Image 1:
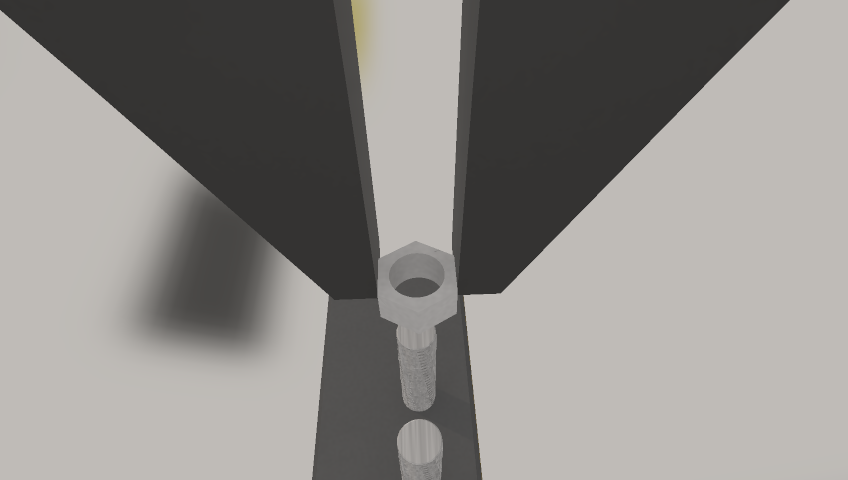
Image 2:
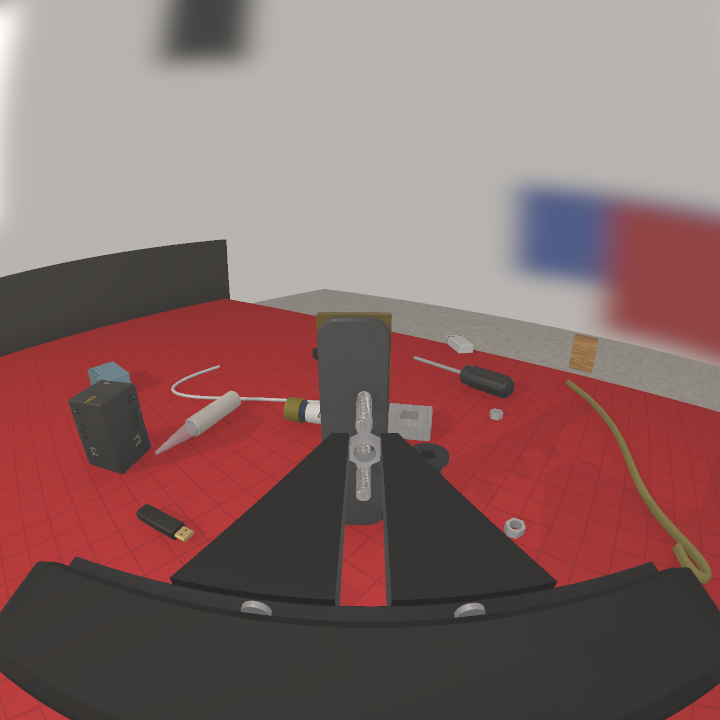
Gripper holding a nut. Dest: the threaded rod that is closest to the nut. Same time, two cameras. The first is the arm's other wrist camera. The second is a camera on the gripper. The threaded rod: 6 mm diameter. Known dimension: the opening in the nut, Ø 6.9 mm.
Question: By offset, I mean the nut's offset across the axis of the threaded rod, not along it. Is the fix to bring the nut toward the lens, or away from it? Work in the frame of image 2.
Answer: Toward the lens, 0.7 mm.
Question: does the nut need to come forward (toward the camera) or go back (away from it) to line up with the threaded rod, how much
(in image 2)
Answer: forward, 0.7 mm
